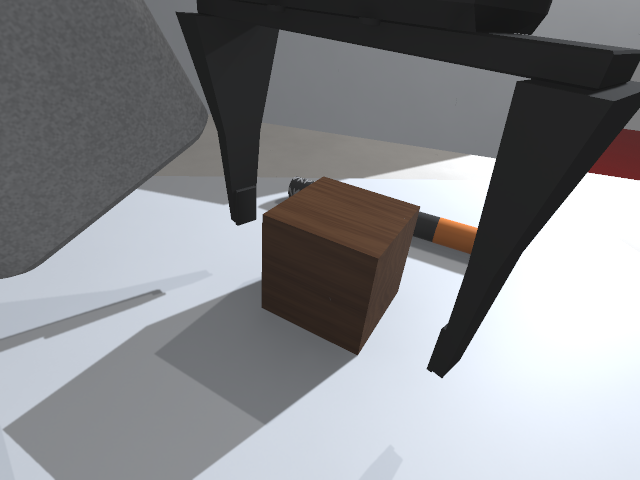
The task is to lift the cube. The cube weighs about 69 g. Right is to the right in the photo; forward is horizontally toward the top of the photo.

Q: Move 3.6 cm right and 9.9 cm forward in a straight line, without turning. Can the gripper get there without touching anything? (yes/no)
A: yes
